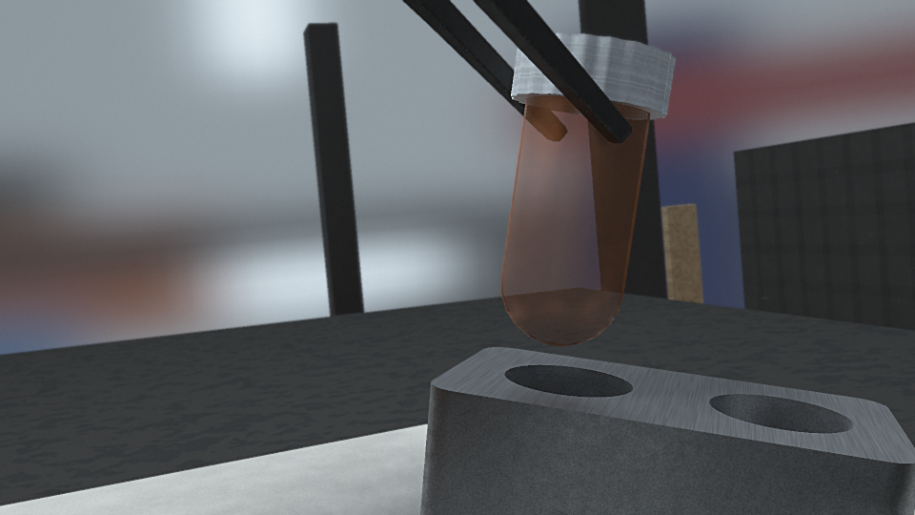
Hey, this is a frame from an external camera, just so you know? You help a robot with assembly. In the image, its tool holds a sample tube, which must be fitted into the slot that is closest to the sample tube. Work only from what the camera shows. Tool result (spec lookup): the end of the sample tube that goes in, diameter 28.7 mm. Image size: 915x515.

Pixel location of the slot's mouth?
[568, 380]
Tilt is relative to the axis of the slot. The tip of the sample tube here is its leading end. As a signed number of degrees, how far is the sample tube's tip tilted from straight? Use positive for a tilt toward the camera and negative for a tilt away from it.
+2°
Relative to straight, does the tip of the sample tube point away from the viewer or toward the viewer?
toward
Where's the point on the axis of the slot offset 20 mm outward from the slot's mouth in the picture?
[576, 295]
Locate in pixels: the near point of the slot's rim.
[567, 395]
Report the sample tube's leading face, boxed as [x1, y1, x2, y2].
[541, 341, 565, 346]
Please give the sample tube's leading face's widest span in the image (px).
24 px
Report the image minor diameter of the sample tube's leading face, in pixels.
4 px
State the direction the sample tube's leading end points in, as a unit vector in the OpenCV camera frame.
[-0.14, 0.99, 0.07]
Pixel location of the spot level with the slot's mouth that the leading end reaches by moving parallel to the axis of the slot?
[550, 377]
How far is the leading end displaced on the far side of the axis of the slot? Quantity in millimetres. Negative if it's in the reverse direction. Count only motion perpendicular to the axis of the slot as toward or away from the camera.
1.0
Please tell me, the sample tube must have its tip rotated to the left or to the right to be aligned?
To the right.
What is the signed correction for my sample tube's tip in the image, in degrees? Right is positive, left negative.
3°
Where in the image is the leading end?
[553, 344]
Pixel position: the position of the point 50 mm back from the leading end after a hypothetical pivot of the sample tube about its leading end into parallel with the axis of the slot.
[573, 129]
